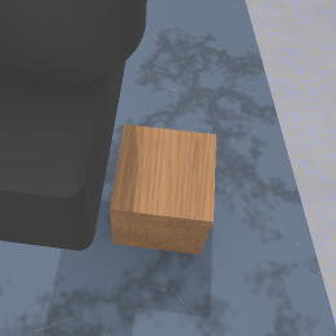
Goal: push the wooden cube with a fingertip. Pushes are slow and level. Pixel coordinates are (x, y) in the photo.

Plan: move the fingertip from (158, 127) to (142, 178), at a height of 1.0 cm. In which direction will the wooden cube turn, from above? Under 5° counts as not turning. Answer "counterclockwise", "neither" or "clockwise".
counterclockwise

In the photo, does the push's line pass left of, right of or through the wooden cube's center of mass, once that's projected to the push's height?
Left of it
